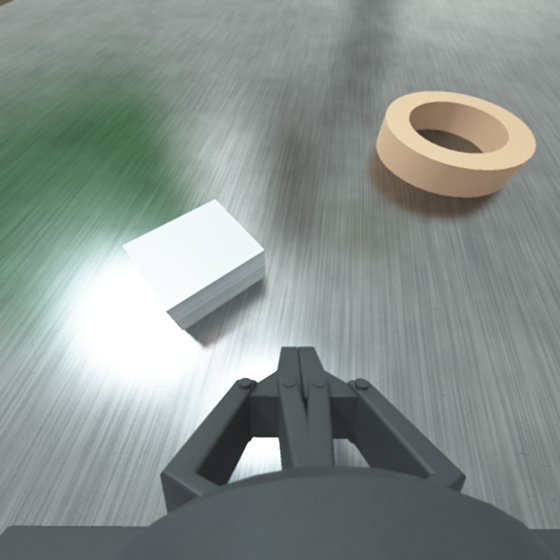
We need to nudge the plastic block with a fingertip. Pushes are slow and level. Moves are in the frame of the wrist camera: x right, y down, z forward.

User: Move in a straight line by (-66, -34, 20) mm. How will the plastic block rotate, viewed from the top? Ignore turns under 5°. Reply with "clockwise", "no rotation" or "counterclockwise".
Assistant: clockwise

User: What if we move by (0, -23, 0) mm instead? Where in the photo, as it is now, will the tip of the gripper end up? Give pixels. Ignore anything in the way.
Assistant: (297, 313)

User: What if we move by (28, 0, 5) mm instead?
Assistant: (355, 361)

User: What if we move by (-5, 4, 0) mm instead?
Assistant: (286, 373)

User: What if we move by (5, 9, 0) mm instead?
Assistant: (307, 385)
